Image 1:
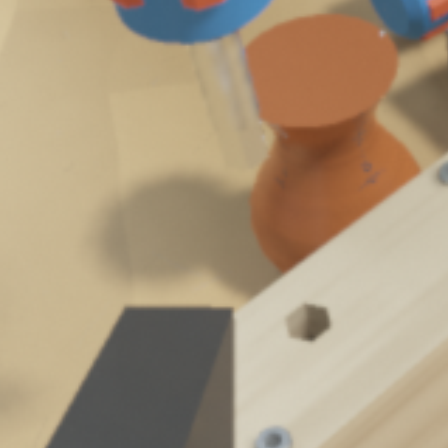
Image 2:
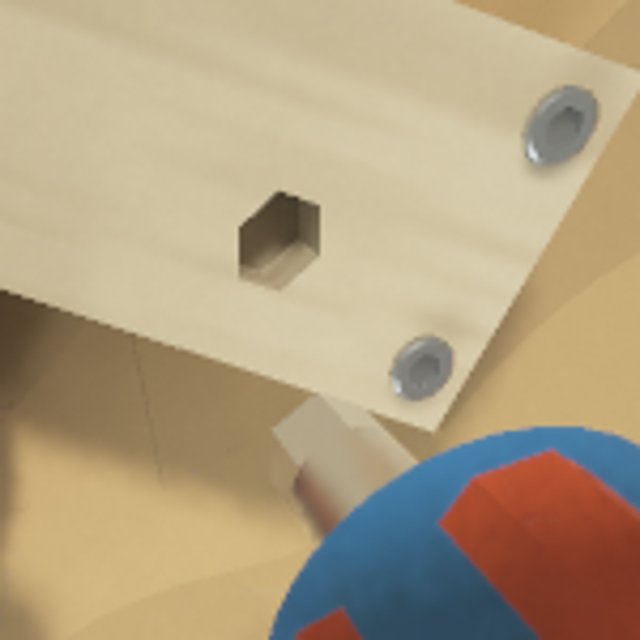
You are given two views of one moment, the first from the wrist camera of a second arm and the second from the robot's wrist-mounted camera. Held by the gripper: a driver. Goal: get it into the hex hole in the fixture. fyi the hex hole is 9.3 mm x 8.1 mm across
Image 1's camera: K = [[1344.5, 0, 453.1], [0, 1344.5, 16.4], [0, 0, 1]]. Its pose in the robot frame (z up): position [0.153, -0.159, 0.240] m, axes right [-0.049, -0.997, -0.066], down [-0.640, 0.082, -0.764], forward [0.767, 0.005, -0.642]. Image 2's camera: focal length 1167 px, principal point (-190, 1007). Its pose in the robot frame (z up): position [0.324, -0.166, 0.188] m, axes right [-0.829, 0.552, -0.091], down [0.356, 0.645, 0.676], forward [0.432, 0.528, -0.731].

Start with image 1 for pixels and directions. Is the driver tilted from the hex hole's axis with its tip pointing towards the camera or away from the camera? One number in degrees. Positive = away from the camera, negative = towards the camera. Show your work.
Tip at (246, 155)
30 mm back along its center line: (208, 24)
If it were straight, that would be at (214, 20)
The difference has a component of 2.5 px towards the camera
At about 4.02 px/mm, that's 2.5 / 4.02 = 0.6 mm
Its rear end leans asin(0.6 / 30) = 1° that way, so its tip points away from the camera
Answer: 1

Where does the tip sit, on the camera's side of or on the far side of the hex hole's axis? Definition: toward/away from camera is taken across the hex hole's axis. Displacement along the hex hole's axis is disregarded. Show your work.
Image 1: tip at (246, 155), hex hole at (308, 322)
Image 2: tip at (315, 442), hex hole at (278, 242)
Let g be the gap along the axis, d the offset away from image 1's camera, and s the offset to the right in image 1
s ≈ -4.0 mm
In image 1 it looks 29.5 mm out along the axis: 0.62 g + 0.78 d + 0.01 s = 29.5
In image 2 it looks 8.1 mm across the axis (down is positive): 0.99 d - 0.17 s = 8.1
Solving: g = 38.2 mm, d = 7.5 mm
Answer: far side

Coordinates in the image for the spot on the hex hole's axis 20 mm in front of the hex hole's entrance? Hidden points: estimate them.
(292, 251)

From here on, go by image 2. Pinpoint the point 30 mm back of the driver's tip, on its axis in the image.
(431, 589)

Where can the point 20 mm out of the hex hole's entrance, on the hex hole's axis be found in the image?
(322, 285)

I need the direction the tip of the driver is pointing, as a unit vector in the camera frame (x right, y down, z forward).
[0.05, -0.68, 0.73]

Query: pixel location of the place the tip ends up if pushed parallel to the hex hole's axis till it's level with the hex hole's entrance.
(237, 330)

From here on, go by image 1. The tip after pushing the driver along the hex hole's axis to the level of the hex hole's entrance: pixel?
(279, 296)
